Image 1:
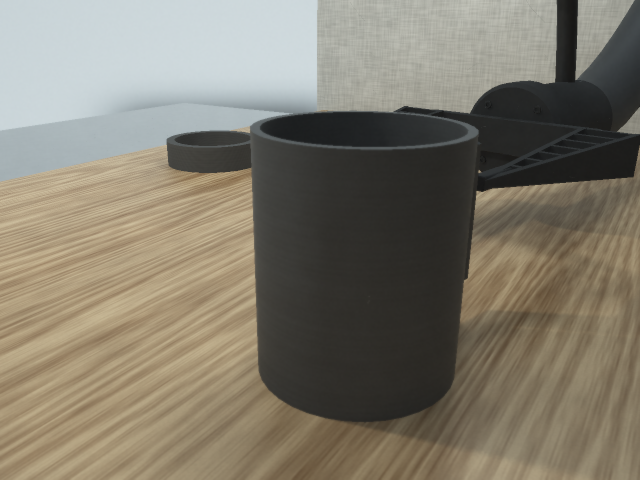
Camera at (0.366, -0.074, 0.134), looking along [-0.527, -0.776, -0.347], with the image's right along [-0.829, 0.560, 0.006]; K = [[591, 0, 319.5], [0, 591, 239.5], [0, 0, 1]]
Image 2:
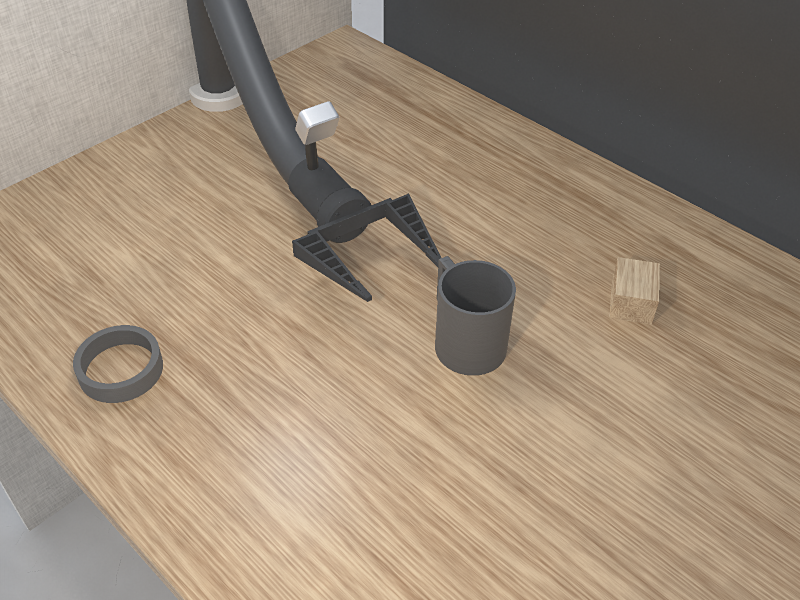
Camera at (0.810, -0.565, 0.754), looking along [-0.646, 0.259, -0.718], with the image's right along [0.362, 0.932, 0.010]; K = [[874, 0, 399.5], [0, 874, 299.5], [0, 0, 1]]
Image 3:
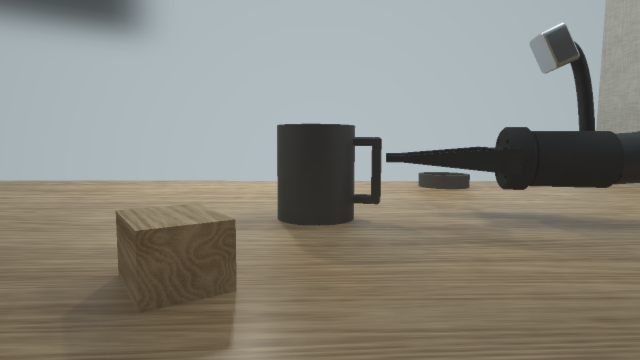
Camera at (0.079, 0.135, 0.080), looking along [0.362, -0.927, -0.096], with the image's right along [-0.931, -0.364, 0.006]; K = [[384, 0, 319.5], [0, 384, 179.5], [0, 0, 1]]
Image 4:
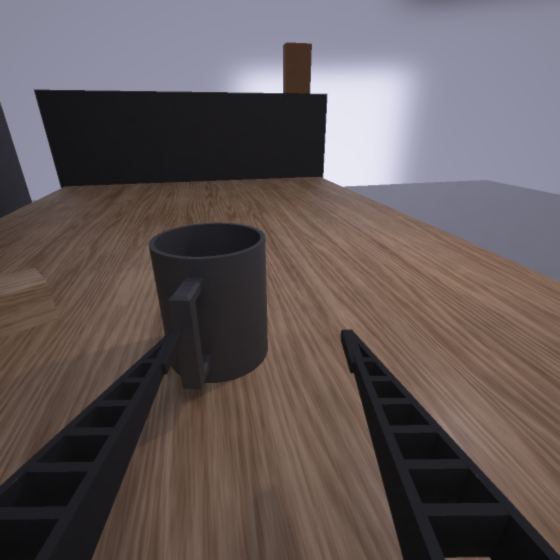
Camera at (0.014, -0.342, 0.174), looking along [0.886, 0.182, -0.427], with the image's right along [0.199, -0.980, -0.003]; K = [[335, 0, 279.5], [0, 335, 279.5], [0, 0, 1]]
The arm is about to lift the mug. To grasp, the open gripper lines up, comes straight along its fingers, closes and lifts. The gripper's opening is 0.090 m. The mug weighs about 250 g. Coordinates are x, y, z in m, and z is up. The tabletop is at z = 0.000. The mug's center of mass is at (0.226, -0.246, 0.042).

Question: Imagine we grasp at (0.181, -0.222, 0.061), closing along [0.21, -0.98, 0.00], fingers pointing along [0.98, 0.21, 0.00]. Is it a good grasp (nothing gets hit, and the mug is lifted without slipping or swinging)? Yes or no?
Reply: Yes

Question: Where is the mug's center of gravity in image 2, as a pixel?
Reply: (470, 319)
